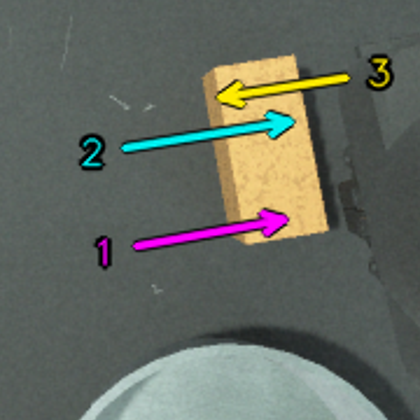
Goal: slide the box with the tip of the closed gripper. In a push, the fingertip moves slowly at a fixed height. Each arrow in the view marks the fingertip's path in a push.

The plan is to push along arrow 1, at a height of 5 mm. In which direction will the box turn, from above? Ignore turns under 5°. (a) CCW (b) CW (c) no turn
a
